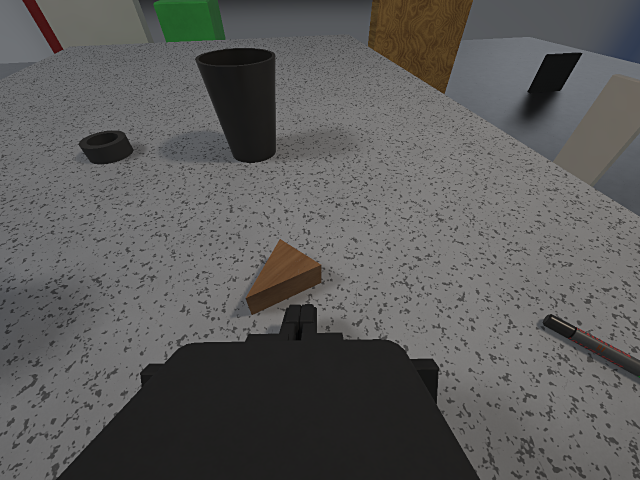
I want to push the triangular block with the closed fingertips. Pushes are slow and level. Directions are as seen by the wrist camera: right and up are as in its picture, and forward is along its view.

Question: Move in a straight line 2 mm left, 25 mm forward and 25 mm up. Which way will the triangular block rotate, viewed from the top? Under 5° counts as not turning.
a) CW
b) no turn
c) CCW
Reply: c
